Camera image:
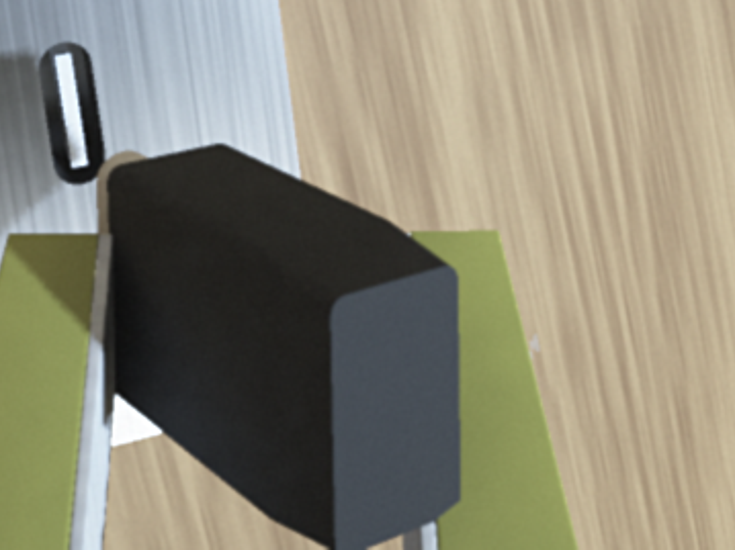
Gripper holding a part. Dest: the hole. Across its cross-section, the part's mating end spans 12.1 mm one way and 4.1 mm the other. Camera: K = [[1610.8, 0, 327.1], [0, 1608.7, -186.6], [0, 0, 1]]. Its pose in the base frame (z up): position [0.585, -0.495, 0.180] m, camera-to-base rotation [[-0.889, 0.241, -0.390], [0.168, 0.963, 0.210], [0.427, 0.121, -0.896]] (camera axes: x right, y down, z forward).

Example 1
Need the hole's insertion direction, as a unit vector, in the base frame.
[-0.15, 0.01, -0.99]
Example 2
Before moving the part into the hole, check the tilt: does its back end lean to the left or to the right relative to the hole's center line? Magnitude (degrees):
17.9° right
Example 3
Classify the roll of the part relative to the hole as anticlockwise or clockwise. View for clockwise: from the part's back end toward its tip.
clockwise
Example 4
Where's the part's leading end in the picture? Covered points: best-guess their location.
(124, 238)
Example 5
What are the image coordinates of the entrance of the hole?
(72, 114)
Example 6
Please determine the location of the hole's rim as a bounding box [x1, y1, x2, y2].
[38, 42, 105, 185]
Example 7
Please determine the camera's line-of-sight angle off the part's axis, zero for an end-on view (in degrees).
32.9
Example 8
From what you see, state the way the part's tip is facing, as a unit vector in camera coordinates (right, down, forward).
[-0.56, -0.07, 0.82]
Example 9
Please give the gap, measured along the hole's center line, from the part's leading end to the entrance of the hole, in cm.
2.56
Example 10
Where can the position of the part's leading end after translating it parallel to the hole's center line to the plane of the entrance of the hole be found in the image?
(72, 114)
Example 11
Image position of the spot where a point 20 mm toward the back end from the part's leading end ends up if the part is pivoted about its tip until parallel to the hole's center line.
(184, 382)
